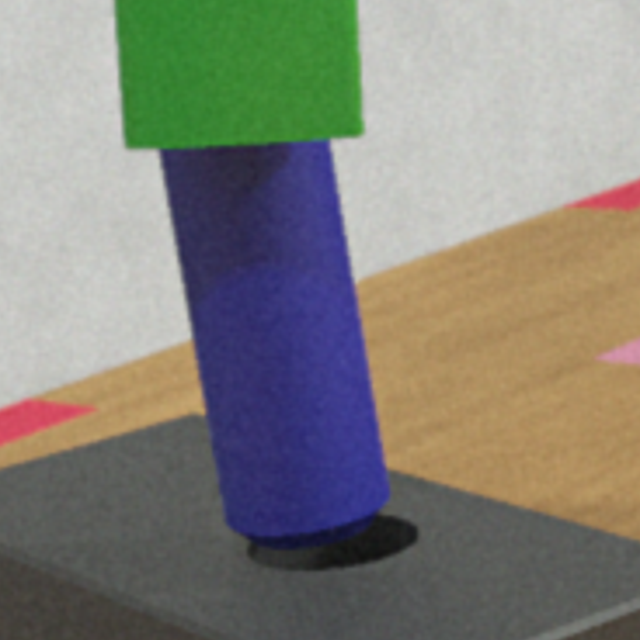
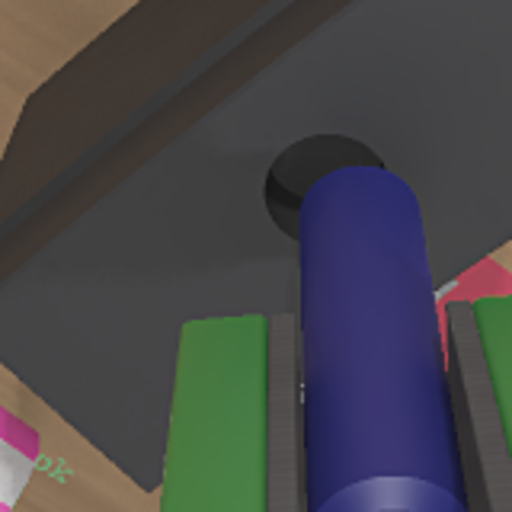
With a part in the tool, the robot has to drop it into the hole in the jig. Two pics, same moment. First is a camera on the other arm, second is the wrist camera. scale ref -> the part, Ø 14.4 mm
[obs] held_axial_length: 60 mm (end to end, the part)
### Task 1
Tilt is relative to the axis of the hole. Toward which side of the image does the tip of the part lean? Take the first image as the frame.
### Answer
Right

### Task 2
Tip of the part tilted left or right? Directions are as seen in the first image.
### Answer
Right

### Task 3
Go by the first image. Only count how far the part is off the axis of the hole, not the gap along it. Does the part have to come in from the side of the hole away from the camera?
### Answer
No

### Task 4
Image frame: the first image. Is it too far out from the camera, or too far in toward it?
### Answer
Too far in toward the camera, 3.6 mm.

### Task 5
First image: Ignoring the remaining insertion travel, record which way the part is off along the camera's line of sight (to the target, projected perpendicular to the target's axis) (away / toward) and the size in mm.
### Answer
Toward, 3.6 mm

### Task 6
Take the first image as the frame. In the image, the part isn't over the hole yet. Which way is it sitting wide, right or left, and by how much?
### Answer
Left, 1.7 mm

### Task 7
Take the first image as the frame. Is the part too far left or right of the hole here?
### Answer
left

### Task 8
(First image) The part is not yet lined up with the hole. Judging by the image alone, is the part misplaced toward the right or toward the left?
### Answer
Toward the left
